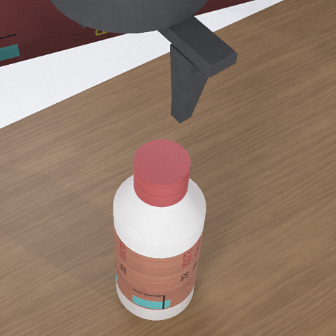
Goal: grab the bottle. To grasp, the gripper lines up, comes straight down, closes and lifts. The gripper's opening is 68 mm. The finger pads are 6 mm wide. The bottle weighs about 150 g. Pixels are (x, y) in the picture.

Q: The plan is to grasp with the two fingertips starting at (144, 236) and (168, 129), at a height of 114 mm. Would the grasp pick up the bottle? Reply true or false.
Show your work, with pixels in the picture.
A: Way in: clear.
The fingers overlap it by 16 mm from their tips.
Width at the pads: 27 mm
Once gripped, the pads press on it head-on.
Weight: about 150 g
Center of mass: (157, 239), 2 mm horizontally from the middle of where it's gripped
The pads can hold that.
Answer: true
